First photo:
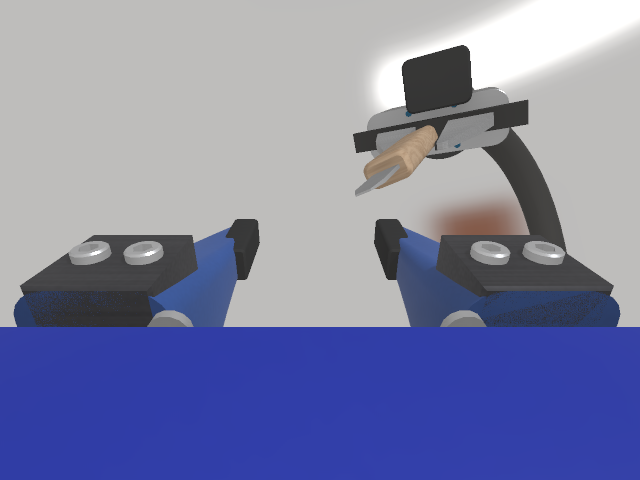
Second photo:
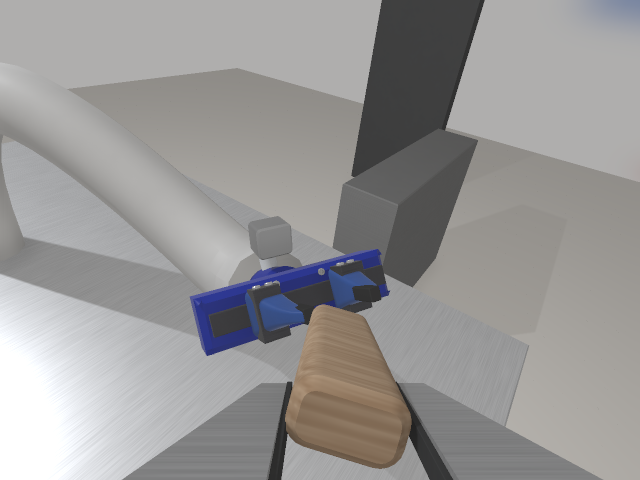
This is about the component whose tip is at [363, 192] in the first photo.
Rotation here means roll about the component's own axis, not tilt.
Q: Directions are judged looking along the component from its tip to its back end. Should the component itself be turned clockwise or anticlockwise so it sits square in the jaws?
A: clockwise
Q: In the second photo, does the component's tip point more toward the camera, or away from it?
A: away
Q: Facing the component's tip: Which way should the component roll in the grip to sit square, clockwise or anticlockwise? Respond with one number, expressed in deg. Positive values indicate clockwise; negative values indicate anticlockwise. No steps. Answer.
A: 16
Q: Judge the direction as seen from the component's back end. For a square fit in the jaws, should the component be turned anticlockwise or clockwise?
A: anticlockwise
